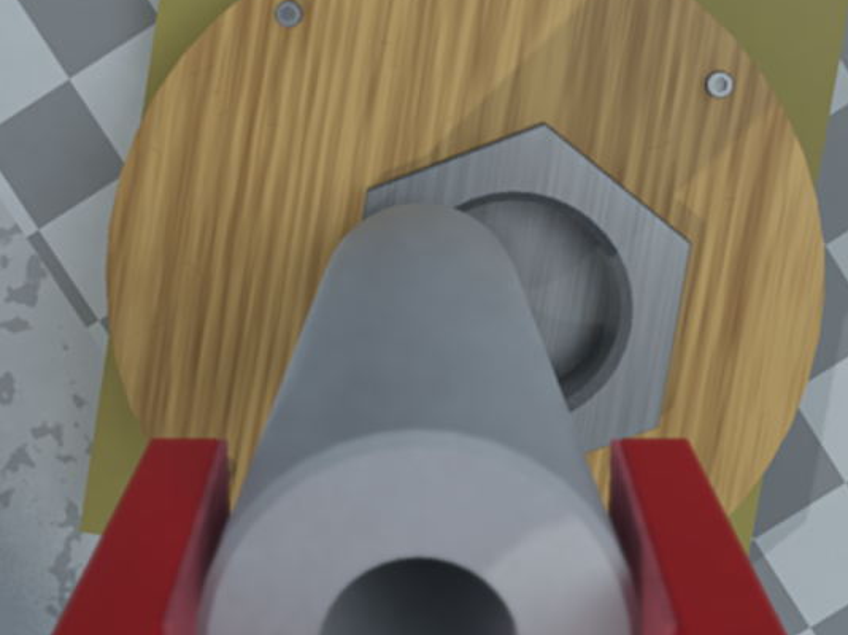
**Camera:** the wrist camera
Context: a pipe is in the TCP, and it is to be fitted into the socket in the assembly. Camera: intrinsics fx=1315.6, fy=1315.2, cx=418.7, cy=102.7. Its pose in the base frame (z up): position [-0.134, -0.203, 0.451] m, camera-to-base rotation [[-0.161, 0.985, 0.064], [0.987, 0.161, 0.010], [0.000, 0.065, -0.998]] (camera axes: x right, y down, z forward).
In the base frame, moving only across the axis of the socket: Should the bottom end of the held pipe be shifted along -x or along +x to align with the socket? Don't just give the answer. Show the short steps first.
Move right ≈ 17.6 mm, along [-0.16, 0.99, 0.00]
Move down in the image ≈ 1.8 mm, along [0.99, 0.16, 0.00]
x: 17.6 × -0.16 + 1.8 × 0.99 = -1.0 mm
Answer: -x

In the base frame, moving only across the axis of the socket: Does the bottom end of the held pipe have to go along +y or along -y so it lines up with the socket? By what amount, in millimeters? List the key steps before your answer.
Move right ≈ 17.6 mm, along [-0.16, 0.99, 0.00]
Move down in the image ≈ 1.8 mm, along [0.99, 0.16, 0.00]
y: 17.6 × 0.99 + 1.8 × 0.16 = 17.7 mm
Answer: +y, 17.7 mm

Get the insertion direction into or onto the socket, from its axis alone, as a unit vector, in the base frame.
[0.00, 0.00, -1.00]

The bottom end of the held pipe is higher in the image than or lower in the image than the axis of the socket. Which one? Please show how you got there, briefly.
Leading end at (420, 301), socket at (513, 309)
Gap along the axis ≈ 1.1 mm
Pushed straight in, it lands at (420, 300)
Its miss has a component of 9.6 px up in the image
Scale that way ≈ 5.26 px/mm
Offset = 9.6 / 5.26 = 1.8 mm
Answer: higher

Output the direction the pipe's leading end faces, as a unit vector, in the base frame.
[0.00, 0.00, -1.00]

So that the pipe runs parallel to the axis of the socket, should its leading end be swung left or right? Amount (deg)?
0 degrees

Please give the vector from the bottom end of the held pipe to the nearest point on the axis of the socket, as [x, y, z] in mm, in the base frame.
[-1.0, 17.6, 0.0]

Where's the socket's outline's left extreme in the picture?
(405, 309)

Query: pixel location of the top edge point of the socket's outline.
(514, 202)

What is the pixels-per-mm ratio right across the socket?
5.3

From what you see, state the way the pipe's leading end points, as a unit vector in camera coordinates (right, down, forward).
[0.00, -0.06, 1.00]

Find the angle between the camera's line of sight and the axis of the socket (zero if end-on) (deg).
13 degrees

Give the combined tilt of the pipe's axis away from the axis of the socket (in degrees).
0 degrees
